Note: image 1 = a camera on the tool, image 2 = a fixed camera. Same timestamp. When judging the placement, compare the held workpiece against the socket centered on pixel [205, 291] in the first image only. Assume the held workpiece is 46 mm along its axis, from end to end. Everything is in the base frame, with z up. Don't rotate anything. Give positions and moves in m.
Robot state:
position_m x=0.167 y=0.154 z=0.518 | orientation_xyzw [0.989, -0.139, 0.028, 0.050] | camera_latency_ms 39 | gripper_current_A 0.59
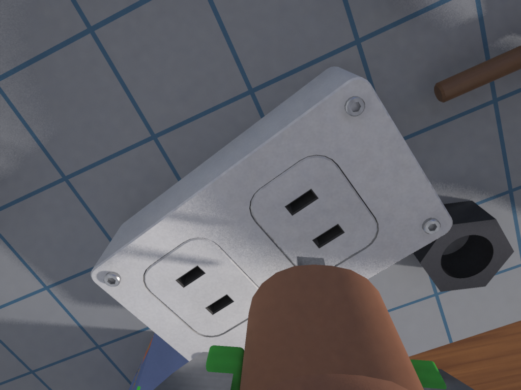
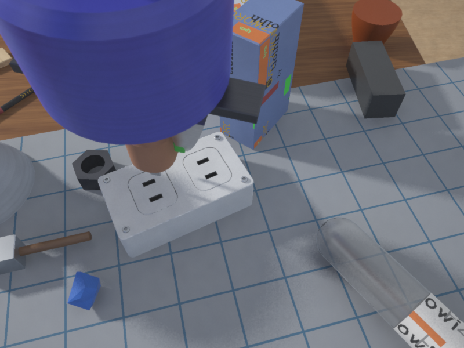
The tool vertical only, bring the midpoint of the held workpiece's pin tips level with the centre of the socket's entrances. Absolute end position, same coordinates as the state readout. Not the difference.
x=0.167 y=0.154 z=0.506

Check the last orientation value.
[0.989, -0.139, 0.028, 0.050]

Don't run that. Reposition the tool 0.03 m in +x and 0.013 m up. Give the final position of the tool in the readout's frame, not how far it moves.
x=0.197 y=0.154 z=0.531
